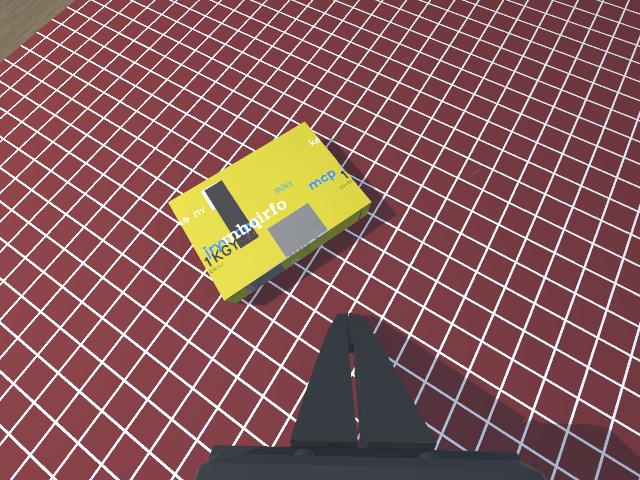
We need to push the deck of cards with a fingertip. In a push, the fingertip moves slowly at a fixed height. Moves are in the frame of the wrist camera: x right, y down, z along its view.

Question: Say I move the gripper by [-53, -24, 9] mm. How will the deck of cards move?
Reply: It slides, and turns clockwise by about 15° (seen from above).

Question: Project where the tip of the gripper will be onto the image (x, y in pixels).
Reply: [250, 268]

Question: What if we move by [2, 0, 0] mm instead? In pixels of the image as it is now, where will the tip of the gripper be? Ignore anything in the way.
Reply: [352, 316]
